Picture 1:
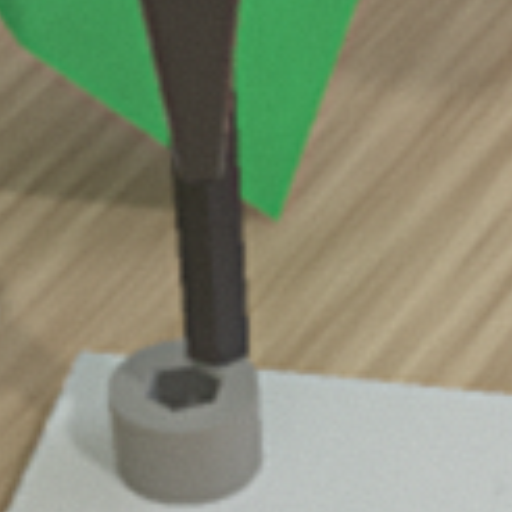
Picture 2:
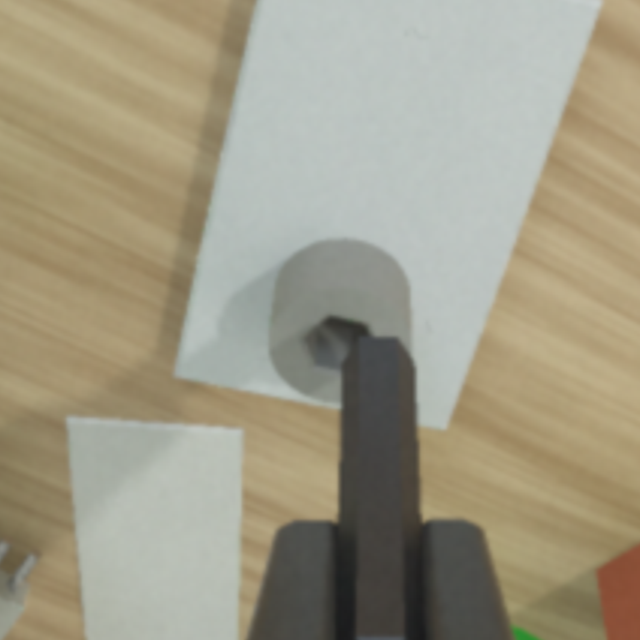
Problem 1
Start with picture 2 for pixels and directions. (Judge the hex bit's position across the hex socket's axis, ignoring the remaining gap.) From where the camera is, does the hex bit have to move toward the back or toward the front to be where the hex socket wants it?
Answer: back
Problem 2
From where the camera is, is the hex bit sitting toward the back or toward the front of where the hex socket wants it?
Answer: front
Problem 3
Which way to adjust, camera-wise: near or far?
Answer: Far.
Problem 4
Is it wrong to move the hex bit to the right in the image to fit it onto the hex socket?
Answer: Yes
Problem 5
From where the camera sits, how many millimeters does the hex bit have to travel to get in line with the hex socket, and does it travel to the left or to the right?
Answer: 4.6 mm, to the left
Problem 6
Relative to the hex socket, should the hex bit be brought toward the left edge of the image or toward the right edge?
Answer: It should be brought toward the left edge.
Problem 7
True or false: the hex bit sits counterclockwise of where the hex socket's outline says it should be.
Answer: True.
